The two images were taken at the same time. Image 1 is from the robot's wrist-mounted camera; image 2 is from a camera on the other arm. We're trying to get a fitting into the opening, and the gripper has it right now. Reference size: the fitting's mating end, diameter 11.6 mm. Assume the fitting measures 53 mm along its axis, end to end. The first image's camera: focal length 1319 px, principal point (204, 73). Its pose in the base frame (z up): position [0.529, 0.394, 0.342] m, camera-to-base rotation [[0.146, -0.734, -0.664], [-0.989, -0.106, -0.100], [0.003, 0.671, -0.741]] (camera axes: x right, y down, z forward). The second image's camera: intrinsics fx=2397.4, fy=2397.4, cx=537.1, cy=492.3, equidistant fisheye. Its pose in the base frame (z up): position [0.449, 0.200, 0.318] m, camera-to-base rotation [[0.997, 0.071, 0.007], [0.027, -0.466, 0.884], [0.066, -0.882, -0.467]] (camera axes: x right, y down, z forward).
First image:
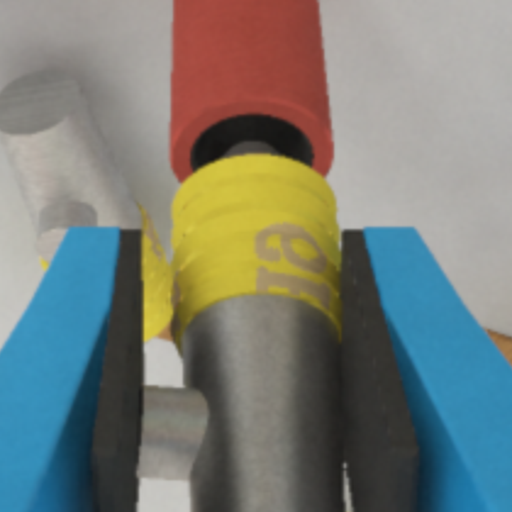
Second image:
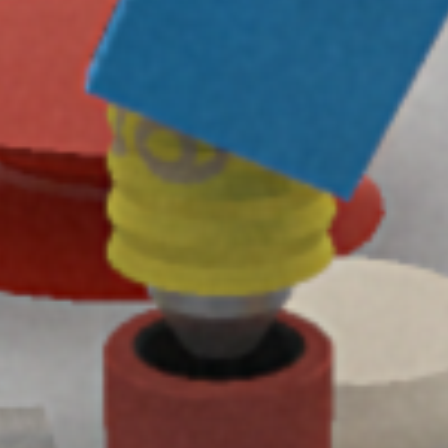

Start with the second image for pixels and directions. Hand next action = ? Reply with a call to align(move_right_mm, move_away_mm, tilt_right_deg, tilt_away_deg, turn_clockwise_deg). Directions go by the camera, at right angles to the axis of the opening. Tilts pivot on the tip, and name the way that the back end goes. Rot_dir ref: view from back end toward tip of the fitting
align(0.0, 0.0, 0, 0, 0)
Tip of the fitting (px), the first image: (251, 159)
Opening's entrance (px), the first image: (251, 158)
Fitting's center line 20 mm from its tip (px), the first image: (258, 301)
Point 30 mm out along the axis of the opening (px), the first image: (260, 384)
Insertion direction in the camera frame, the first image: [0.00, -0.67, 0.74]
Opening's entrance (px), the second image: (219, 344)
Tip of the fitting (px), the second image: (219, 342)
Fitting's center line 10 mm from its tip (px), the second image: (220, 226)
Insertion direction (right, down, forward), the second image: [-0.07, 0.88, 0.47]
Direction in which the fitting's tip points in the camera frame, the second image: [-0.07, 0.88, 0.47]
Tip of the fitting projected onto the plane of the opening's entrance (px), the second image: (219, 344)
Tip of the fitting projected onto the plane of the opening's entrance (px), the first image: (251, 158)
